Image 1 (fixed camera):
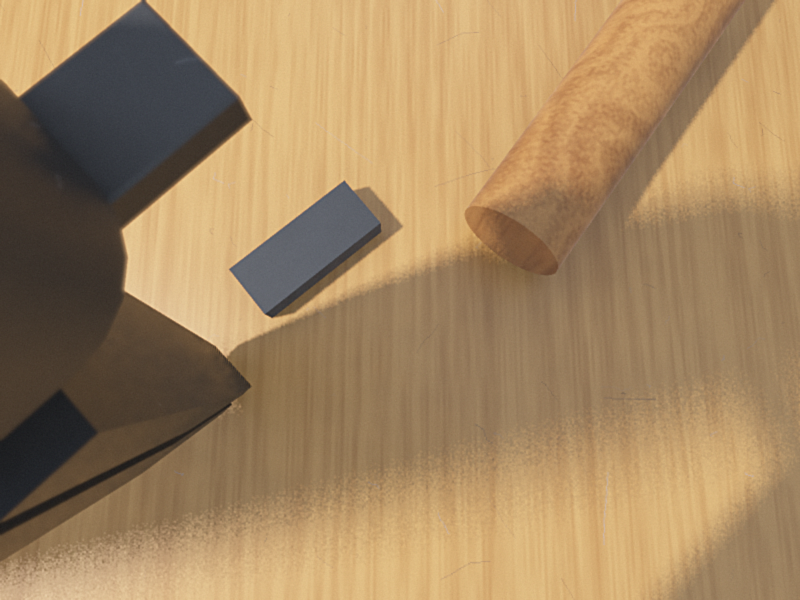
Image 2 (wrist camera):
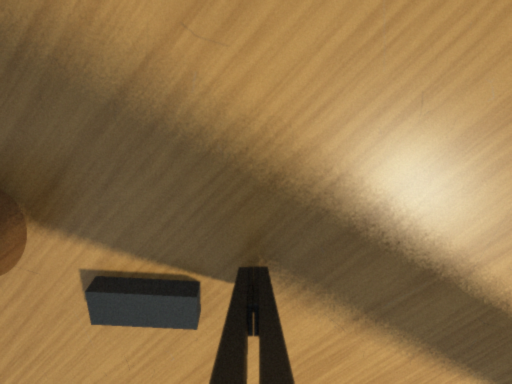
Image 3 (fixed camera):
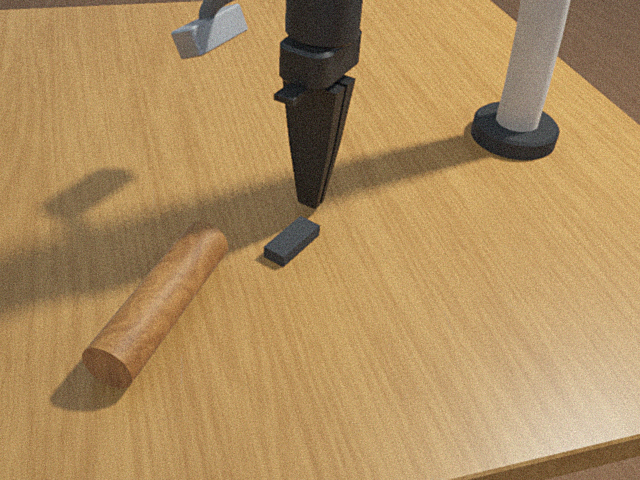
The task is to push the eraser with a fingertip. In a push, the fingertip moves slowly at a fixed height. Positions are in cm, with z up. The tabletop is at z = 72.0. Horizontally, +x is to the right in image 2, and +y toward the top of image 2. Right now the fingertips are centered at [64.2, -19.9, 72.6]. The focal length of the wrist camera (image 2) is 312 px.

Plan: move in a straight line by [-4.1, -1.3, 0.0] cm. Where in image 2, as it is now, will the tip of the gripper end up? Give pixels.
[171, 301]

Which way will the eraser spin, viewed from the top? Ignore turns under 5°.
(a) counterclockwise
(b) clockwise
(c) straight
c

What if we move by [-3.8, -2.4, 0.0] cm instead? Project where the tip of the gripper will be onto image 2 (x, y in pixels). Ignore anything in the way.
[177, 318]
